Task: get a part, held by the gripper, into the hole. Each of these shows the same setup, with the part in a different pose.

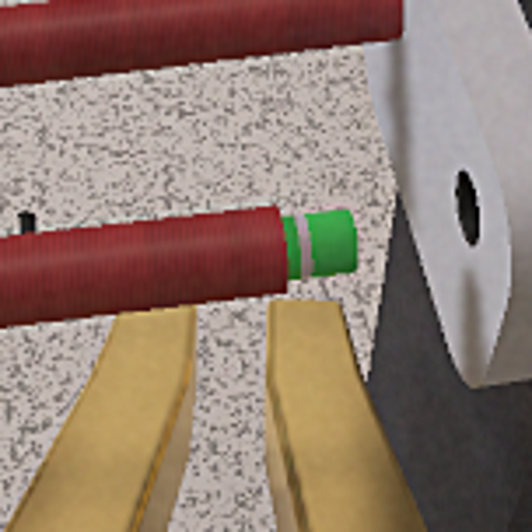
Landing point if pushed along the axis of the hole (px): (469, 223)

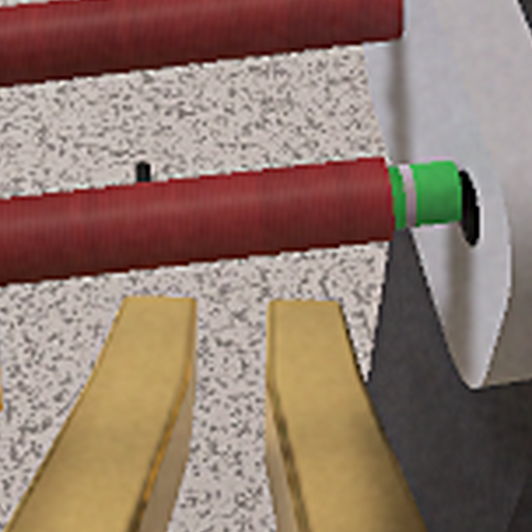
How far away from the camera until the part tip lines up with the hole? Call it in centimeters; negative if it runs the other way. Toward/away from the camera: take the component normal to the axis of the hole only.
-0.2
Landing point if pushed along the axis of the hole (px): (459, 190)

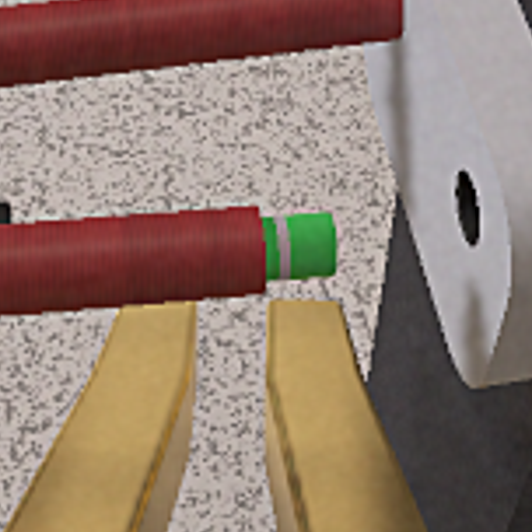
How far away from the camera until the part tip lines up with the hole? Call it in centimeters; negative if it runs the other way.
0.1
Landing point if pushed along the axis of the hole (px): (472, 223)

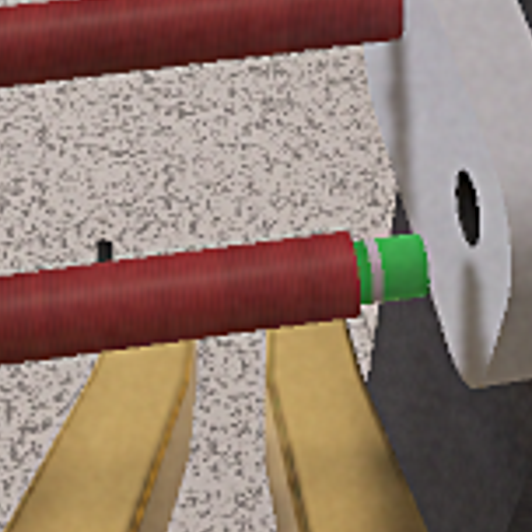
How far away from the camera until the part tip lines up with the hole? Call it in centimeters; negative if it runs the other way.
-0.1
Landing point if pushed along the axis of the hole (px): (471, 257)

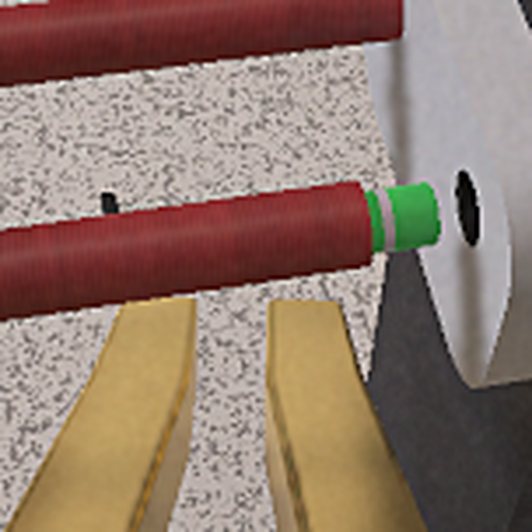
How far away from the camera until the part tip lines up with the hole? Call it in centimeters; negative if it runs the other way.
0.0
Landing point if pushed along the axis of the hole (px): (467, 208)

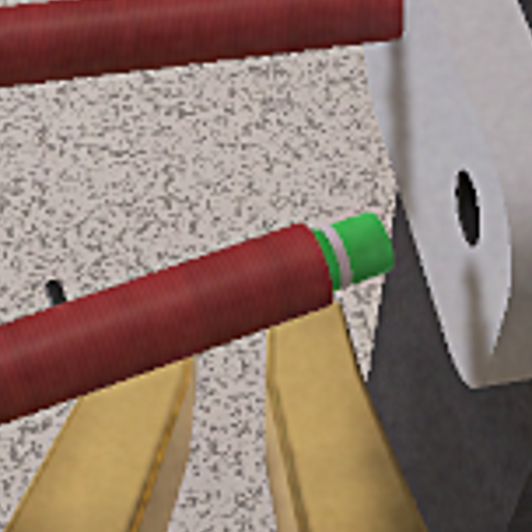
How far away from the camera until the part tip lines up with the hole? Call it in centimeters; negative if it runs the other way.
0.0
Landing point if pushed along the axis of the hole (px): (470, 227)

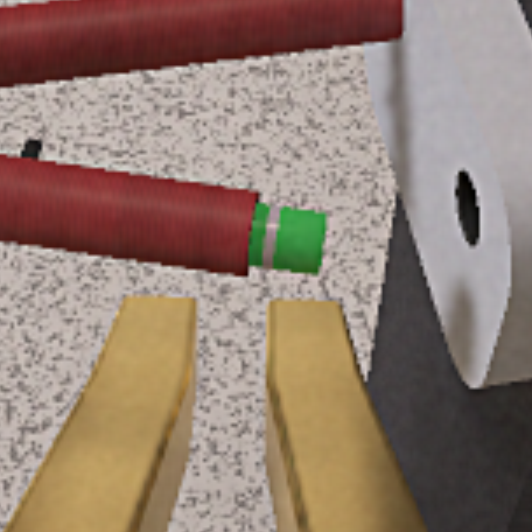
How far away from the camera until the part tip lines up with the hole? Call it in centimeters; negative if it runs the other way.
-0.2
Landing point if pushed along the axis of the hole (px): (464, 224)

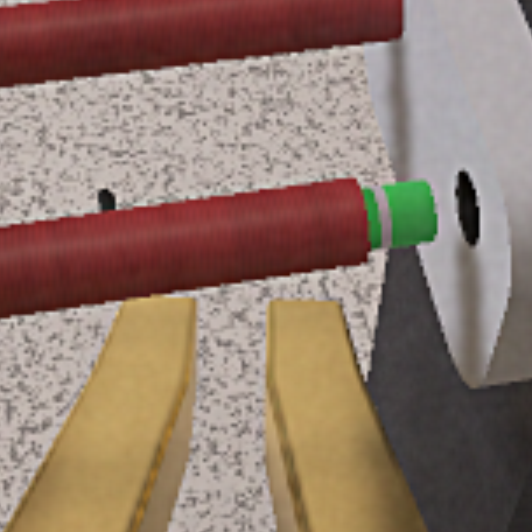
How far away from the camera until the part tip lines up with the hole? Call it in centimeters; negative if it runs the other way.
0.0
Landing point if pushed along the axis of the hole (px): (466, 205)
